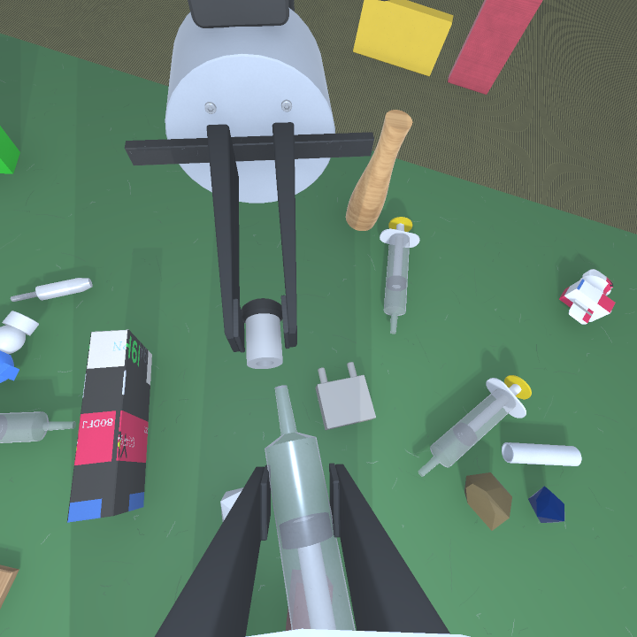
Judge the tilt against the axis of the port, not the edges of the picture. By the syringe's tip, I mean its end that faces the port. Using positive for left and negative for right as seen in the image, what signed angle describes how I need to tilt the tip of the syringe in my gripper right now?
-6°

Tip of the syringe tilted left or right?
Left

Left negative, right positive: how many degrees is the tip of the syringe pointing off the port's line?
-6°

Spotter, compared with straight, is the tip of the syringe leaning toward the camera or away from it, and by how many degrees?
Toward the camera, 3°

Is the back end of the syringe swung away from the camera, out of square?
Yes

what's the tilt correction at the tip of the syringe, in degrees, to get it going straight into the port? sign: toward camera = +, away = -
-3°

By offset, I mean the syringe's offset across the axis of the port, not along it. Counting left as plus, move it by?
5 mm
